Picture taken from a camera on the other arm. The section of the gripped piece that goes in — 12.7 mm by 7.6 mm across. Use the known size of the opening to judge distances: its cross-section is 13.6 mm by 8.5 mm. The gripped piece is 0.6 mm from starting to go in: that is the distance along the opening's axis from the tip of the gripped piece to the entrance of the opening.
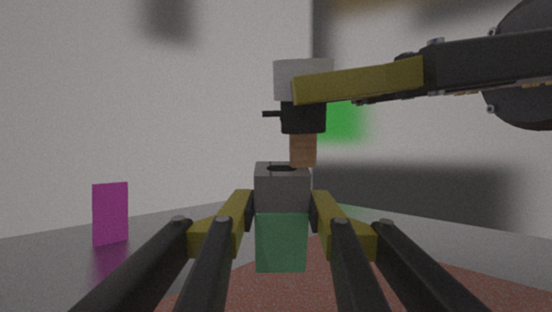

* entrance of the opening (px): [281, 168]
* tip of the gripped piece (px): [302, 165]
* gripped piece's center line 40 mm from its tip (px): [303, 75]
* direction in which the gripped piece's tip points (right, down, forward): [0.03, 0.96, 0.29]
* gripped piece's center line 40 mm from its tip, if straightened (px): [307, 75]
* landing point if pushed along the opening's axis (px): [302, 166]
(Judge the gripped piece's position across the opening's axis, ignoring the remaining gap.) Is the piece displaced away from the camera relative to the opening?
Yes
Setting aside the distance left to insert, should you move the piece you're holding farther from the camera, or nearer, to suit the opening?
Nearer
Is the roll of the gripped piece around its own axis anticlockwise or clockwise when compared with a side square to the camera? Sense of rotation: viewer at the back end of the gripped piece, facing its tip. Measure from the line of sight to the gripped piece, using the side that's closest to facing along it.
anticlockwise
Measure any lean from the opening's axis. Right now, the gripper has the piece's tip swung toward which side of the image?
Right
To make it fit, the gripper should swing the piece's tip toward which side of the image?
Left
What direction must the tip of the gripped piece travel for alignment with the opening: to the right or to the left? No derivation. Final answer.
left
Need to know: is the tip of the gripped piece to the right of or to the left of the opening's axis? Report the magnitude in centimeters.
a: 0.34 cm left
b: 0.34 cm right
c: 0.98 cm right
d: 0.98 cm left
c
